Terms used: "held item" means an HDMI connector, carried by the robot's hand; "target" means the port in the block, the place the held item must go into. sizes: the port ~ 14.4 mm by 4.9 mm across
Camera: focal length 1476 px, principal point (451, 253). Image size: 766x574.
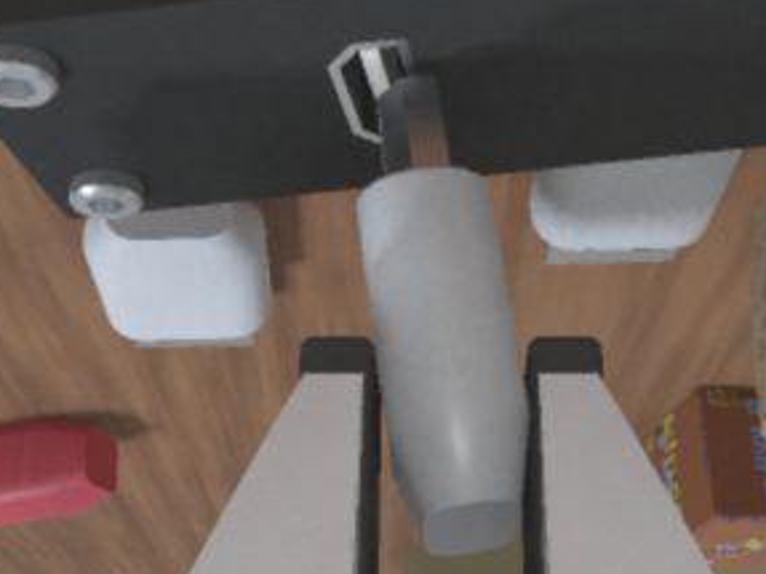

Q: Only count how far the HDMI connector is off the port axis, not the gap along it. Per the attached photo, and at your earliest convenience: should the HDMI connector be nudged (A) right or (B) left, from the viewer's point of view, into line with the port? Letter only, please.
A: B
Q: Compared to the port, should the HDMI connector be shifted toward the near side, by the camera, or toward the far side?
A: Toward the near side, 1.6 mm.
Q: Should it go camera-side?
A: Yes.
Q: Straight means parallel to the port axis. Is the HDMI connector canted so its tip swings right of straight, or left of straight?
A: Left
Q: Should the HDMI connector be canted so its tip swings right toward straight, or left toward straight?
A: Right
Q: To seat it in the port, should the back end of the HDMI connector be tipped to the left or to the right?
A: left
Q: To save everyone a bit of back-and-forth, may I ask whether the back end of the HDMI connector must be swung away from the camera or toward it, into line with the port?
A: Away
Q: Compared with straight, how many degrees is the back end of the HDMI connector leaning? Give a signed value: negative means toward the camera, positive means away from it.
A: -2.1°
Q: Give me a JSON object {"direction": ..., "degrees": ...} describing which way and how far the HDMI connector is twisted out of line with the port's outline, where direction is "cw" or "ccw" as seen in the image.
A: {"direction": "cw", "degrees": 7.2}
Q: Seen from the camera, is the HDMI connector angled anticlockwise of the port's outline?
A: No
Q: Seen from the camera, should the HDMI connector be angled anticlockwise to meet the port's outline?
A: Yes
